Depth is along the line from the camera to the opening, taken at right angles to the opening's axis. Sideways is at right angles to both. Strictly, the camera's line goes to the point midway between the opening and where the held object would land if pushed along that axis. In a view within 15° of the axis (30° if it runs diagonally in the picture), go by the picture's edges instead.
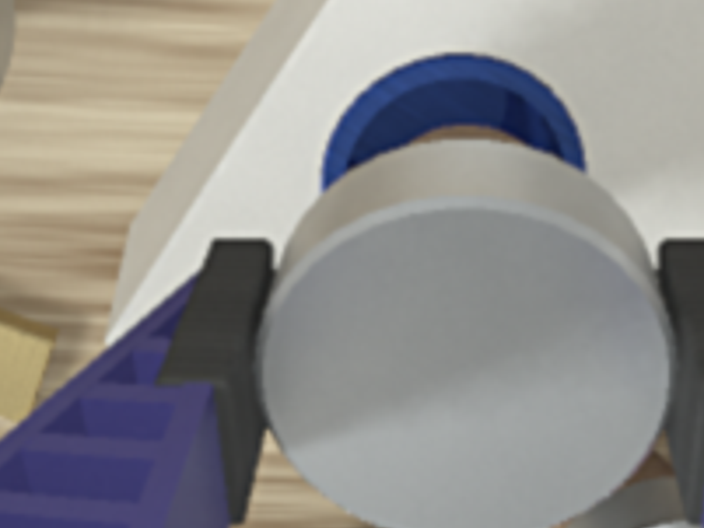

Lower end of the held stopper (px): (465, 207)
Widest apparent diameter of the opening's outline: 223 px
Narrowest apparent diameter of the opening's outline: 204 px
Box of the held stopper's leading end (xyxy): [377, 125, 554, 284]
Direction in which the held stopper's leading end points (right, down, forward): [0.00, -0.28, 0.96]
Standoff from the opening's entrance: 9 mm
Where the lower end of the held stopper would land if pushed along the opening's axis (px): (455, 184)
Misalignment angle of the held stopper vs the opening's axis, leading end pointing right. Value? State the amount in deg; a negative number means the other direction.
10
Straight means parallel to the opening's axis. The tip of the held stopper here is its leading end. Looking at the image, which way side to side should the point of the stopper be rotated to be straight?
Left
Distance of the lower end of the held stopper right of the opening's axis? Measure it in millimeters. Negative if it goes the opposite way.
0
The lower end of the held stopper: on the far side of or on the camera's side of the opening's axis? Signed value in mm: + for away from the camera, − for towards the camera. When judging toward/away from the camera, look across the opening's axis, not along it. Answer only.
0
